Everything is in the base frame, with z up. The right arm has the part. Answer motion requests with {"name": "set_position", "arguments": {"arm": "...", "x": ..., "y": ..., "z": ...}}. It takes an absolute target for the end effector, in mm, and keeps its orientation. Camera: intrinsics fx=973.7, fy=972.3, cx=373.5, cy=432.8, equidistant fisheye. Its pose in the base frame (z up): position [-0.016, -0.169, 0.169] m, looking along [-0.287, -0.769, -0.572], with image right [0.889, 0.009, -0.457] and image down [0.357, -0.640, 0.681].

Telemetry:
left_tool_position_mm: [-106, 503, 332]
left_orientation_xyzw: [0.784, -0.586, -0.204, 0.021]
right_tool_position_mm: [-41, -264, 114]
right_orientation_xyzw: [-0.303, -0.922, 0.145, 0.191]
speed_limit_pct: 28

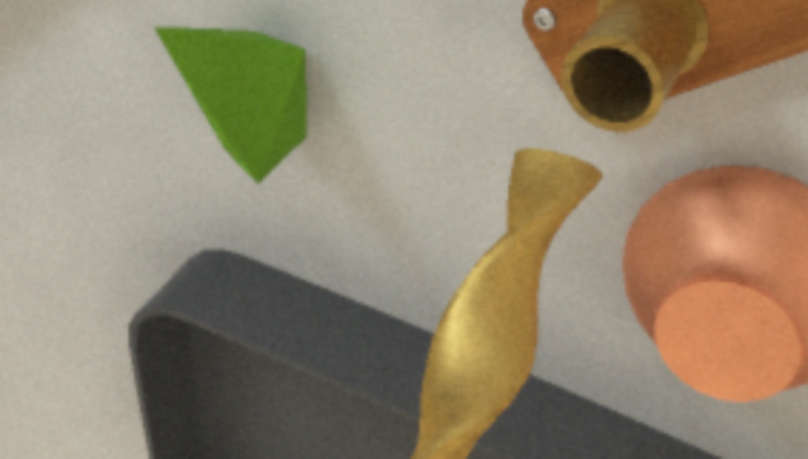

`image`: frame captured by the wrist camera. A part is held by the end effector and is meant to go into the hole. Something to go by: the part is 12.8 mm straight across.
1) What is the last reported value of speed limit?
28%
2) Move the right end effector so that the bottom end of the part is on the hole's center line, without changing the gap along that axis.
{"name": "set_position", "arguments": {"arm": "right", "x": -41, "y": -264, "z": 114}}
